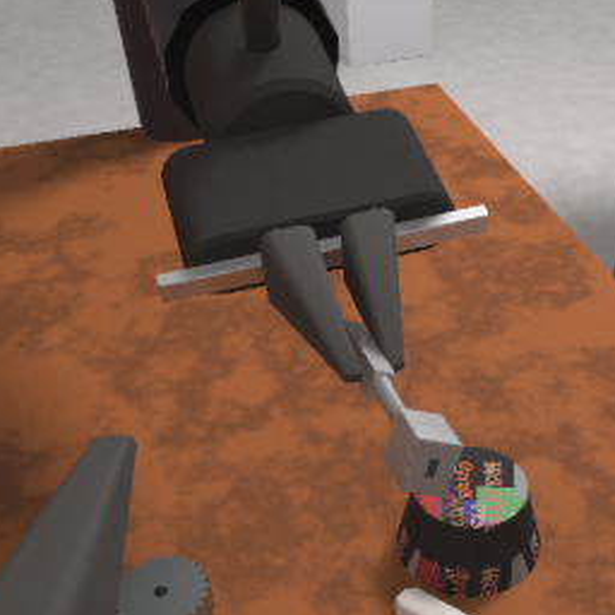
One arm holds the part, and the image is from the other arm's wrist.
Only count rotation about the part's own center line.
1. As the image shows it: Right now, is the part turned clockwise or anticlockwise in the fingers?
Clockwise
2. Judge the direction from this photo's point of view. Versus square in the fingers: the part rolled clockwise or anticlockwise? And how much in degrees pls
25.0° clockwise
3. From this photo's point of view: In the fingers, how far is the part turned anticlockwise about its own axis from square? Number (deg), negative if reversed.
-25.0
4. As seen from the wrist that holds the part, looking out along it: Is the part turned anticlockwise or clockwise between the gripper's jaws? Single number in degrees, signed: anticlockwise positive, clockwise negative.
+25.0
